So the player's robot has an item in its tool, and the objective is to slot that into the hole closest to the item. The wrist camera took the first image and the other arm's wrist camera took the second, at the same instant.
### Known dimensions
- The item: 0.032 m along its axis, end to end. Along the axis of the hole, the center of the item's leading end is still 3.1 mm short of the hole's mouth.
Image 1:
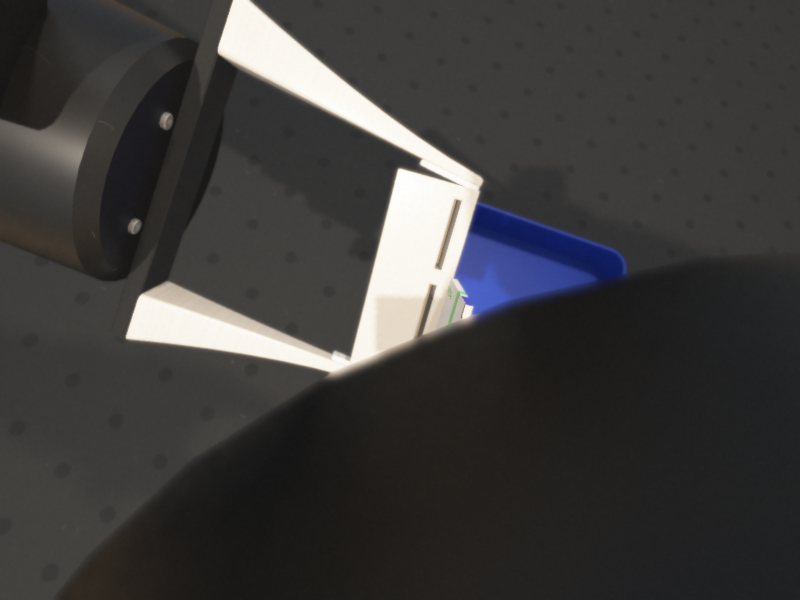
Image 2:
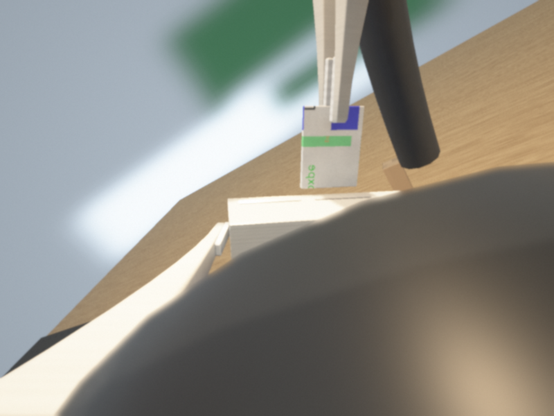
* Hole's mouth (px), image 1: x=424, y=317
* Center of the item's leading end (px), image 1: x=444, y=311
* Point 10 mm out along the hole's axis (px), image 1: x=426, y=326
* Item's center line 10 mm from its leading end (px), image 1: x=447, y=320
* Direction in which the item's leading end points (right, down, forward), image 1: [-0.02, -0.28, 0.96]
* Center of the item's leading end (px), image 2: x=328, y=186
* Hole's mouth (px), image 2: x=344, y=197
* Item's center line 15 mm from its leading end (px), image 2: x=331, y=150
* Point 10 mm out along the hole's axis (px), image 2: x=346, y=173
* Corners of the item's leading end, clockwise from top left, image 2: x=300, y=187, x=354, y=185, x=356, y=186, x=301, y=188
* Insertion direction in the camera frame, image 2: [-0.01, 0.94, 0.33]
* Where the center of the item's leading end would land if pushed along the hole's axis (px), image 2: x=328, y=194
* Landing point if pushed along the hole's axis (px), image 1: x=443, y=308

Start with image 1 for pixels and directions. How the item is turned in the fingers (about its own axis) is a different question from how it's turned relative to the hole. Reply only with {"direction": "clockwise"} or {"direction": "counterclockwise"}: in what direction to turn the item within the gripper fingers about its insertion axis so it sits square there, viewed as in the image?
{"direction": "counterclockwise"}

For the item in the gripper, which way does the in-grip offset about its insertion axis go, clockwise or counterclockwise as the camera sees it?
clockwise

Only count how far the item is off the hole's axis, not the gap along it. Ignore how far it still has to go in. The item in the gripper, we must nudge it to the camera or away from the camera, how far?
Away from the camera, 1 mm.

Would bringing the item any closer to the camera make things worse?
Yes

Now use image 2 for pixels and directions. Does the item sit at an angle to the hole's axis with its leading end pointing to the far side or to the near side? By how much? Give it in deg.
0 degrees
